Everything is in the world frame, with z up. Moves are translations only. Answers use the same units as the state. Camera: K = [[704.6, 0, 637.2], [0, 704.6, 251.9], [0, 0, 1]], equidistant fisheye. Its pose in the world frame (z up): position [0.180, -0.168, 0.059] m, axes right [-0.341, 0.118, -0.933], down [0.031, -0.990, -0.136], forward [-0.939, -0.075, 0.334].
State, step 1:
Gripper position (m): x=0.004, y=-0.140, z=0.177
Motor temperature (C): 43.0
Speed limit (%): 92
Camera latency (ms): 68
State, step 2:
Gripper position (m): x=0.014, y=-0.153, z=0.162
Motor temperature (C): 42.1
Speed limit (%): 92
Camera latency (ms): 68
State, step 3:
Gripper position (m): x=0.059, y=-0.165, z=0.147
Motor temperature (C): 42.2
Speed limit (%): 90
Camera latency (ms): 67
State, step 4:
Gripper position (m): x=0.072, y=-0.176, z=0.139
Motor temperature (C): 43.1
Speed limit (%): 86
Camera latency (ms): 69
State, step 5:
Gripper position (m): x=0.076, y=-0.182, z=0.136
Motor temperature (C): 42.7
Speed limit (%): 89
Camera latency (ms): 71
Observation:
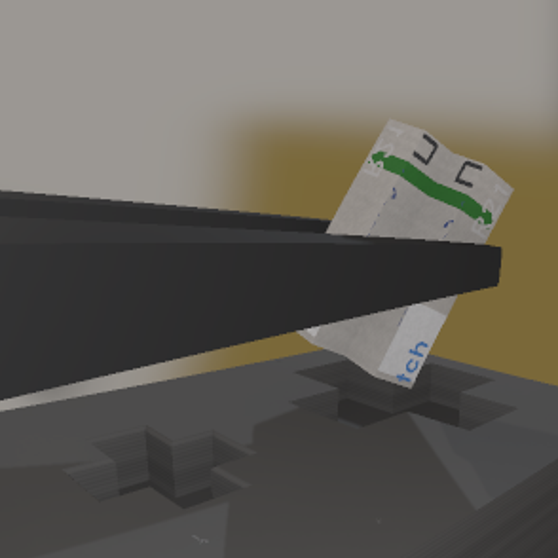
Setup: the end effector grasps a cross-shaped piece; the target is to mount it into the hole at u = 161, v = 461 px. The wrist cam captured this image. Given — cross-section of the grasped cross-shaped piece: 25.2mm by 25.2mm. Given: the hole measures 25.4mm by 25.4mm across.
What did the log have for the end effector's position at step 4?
x=0.072, y=-0.176, z=0.139
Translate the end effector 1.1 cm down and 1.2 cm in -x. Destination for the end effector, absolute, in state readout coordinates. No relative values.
x=0.064, y=-0.182, z=0.125
